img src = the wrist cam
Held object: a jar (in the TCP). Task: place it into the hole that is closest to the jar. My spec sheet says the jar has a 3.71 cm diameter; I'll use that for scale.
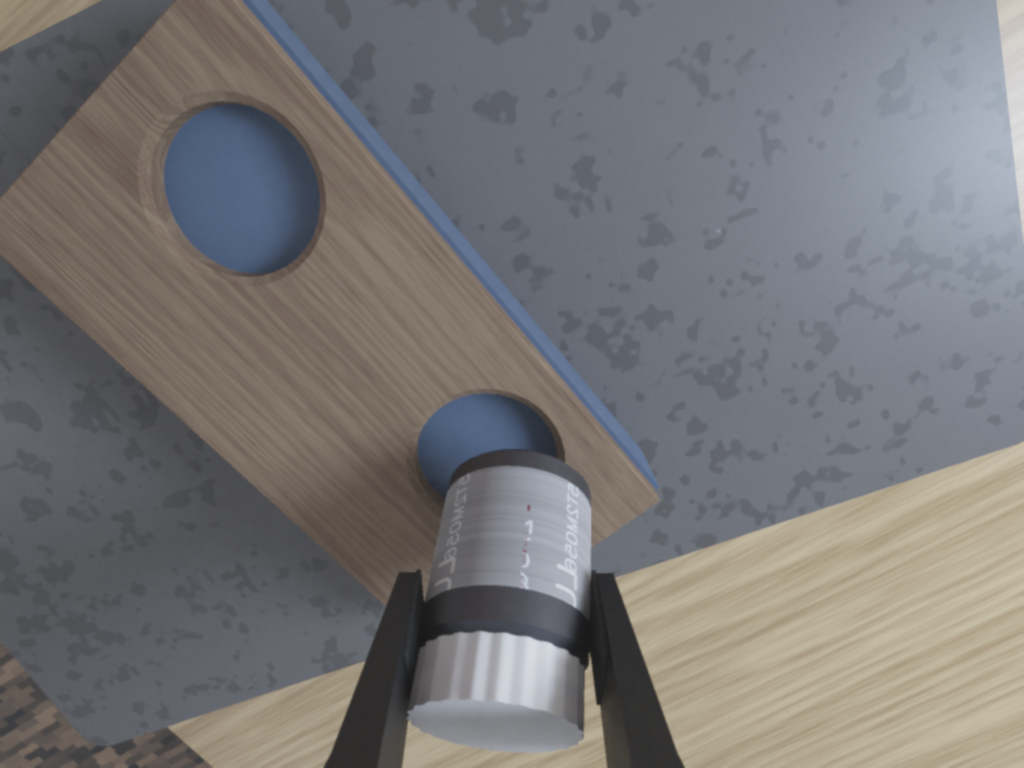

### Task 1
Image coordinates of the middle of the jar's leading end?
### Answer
[520, 487]
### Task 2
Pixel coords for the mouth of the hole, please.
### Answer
[486, 463]
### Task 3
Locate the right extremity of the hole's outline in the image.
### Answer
[558, 465]
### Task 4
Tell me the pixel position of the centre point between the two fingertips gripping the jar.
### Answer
[506, 595]
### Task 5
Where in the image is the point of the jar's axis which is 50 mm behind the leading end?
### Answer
[498, 690]
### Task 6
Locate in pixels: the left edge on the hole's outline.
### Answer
[413, 462]
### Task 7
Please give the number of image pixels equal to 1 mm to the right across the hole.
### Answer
3.6
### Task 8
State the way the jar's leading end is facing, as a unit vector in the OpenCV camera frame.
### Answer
[0.10, -0.72, 0.69]
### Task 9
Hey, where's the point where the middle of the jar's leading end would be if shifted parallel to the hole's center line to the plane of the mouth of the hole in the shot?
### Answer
[519, 470]
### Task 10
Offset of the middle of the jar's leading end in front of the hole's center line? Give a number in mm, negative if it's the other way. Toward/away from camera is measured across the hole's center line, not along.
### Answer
-2.0
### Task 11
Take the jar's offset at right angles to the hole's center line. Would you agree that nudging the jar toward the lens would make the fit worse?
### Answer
No
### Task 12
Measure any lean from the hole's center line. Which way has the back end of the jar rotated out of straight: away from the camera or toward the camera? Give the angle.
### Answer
Away from the camera, 27°
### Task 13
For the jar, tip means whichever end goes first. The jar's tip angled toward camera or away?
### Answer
toward
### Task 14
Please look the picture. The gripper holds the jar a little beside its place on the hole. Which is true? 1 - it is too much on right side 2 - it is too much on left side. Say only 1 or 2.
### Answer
1
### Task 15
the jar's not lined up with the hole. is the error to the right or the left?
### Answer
to the right
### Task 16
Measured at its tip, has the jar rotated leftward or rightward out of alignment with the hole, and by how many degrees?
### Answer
Rightward, 5°
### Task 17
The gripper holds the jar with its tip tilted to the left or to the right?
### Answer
The tip is tilted to the right.
